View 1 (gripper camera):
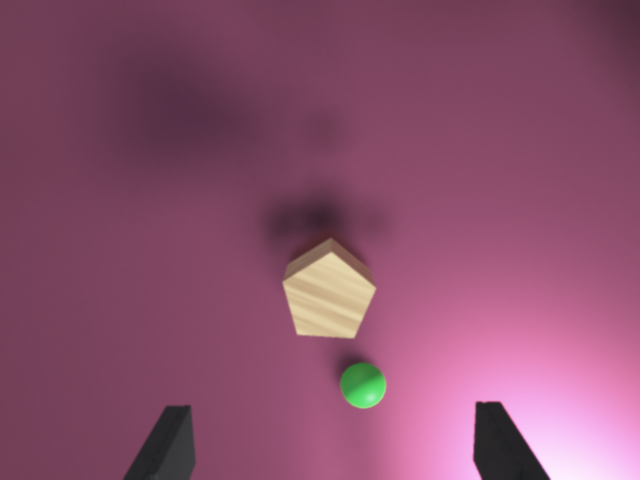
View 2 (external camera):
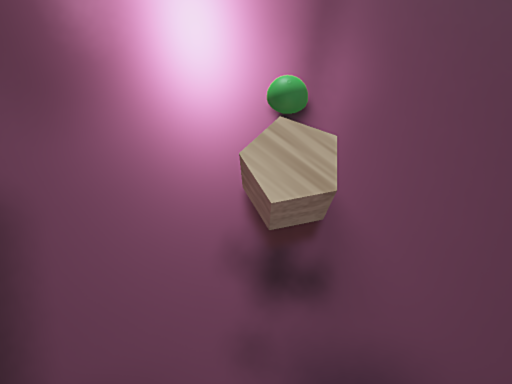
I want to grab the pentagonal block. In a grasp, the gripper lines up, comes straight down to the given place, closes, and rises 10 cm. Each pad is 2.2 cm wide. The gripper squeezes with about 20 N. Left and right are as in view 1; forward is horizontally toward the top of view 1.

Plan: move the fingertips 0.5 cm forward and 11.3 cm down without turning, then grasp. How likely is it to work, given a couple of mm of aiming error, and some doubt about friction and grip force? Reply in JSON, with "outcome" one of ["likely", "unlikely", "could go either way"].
{"outcome": "unlikely"}
